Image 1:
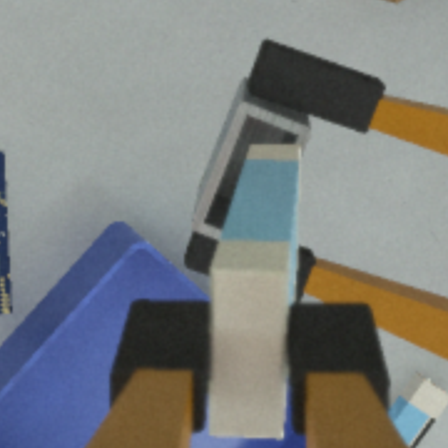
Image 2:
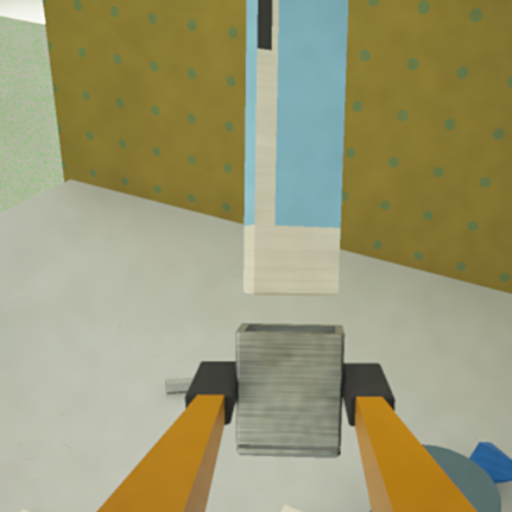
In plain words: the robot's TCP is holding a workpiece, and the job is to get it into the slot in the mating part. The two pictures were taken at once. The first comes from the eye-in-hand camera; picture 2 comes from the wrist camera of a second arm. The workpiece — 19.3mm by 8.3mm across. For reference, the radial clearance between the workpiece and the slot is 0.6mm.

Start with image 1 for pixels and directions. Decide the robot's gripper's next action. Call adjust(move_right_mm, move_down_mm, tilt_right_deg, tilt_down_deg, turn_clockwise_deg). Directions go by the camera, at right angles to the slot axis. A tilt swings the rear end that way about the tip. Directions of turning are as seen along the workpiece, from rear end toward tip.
adjust(-4.1, -1.7, 3, 1, 21)
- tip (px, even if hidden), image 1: [274, 201]
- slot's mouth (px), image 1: [250, 179]
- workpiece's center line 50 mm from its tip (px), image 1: [260, 282]
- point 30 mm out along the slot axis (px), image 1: [249, 223]
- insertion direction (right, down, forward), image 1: [0.04, -0.31, 0.95]
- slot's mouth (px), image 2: [291, 328]
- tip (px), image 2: [290, 294]
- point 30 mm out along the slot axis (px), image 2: [293, 194]
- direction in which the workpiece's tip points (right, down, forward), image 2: [-0.02, 0.99, 0.16]
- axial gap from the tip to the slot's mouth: 8.5 mm
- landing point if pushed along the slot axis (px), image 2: [290, 331]
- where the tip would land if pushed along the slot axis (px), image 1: [274, 189]
